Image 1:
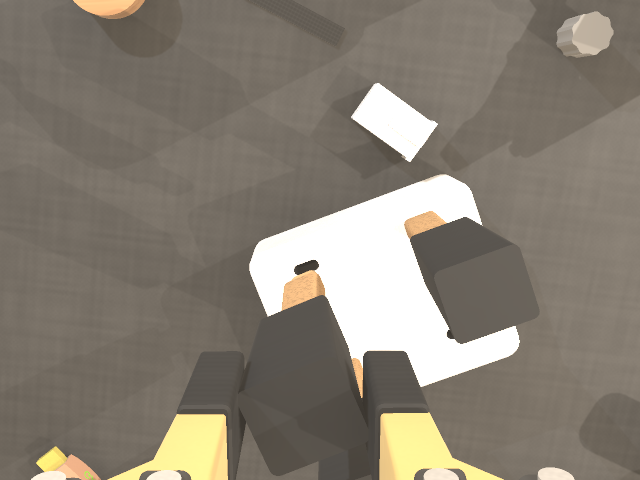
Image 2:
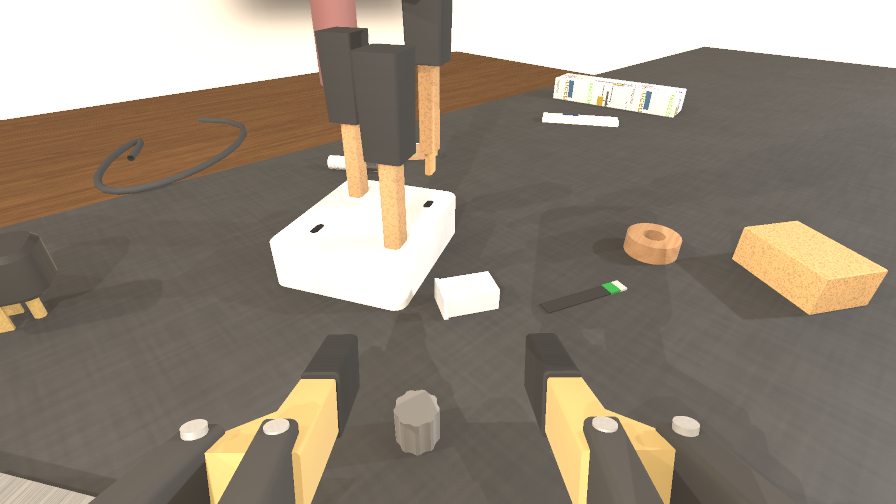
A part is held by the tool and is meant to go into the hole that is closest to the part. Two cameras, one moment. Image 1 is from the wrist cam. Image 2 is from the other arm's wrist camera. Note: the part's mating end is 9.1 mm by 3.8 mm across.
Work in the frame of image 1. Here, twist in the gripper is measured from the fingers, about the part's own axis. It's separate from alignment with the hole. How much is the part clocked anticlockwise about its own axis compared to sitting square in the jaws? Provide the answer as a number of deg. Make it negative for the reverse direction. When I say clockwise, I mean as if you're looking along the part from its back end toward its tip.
22.7

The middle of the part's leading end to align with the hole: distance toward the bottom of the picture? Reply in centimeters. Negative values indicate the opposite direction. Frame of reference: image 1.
0.11

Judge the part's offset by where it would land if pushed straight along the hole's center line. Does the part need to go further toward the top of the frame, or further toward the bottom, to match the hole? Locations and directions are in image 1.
Further toward the bottom

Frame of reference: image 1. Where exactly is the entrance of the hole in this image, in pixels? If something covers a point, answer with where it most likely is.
[306, 267]

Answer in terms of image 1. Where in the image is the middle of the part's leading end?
[304, 278]

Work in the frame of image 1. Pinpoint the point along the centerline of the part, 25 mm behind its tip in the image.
[304, 300]

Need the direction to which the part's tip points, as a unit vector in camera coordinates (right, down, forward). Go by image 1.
[-0.01, -0.20, 0.98]

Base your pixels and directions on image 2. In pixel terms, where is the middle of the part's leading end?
[430, 172]

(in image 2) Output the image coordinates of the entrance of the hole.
[428, 203]

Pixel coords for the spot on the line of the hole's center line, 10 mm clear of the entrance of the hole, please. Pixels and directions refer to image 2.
[428, 187]

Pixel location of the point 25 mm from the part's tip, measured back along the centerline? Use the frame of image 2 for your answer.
[429, 125]

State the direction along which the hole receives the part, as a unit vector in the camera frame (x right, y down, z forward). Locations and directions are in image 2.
[-0.01, 0.85, 0.53]

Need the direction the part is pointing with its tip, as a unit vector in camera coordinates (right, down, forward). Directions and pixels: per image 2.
[-0.01, 0.85, 0.53]

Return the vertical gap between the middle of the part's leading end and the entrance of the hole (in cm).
1.87

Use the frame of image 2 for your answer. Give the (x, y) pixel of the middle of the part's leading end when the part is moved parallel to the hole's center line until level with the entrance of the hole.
[430, 204]

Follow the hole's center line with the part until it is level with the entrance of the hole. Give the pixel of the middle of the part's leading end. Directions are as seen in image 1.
[304, 264]

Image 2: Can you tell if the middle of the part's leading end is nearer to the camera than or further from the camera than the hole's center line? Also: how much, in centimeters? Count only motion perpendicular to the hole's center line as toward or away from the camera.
0.02 cm nearer

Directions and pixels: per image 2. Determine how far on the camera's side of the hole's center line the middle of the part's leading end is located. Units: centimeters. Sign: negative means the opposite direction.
0.02
